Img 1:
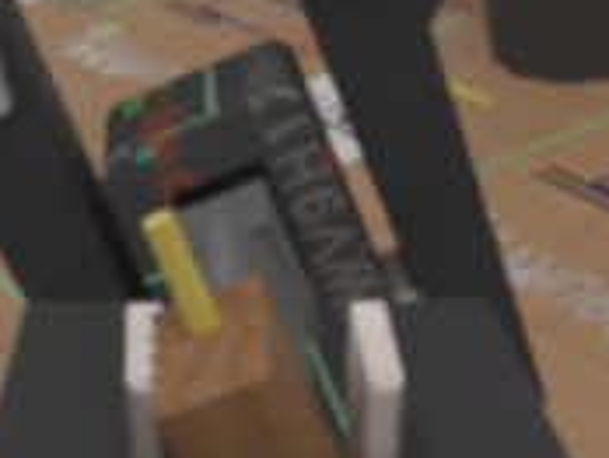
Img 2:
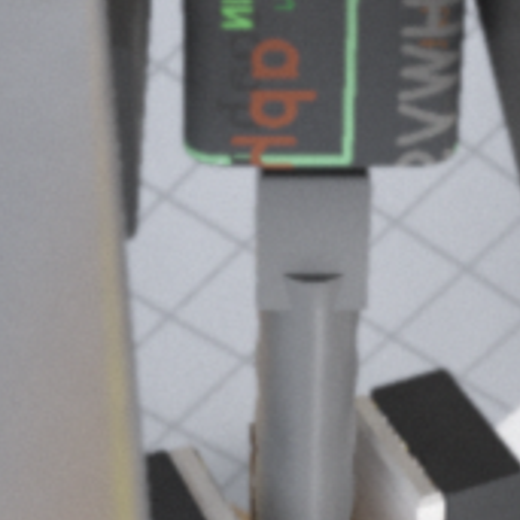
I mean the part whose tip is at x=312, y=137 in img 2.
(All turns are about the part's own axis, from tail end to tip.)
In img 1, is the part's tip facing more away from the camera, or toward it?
Away
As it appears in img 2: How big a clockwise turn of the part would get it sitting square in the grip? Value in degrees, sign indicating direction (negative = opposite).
-22.9
